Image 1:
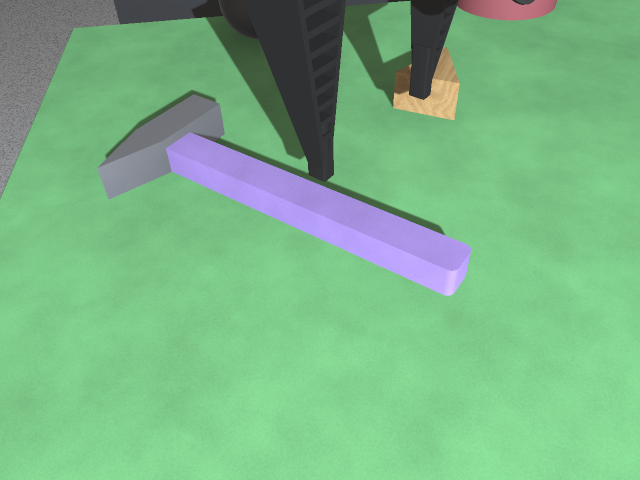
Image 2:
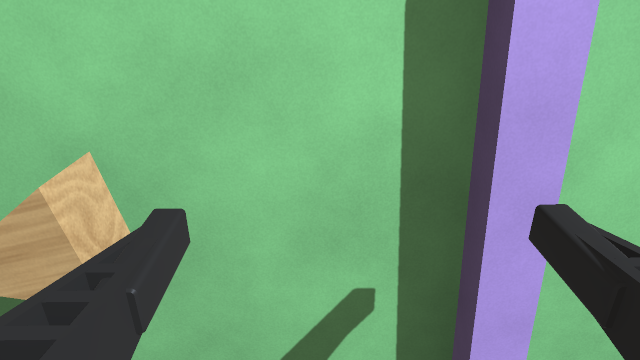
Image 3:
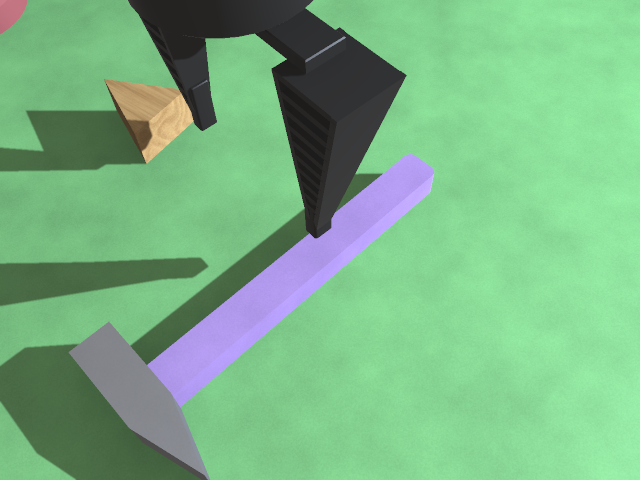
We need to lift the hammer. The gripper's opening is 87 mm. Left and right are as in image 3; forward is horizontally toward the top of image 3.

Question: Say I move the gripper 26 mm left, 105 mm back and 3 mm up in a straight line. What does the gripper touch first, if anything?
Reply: Nothing
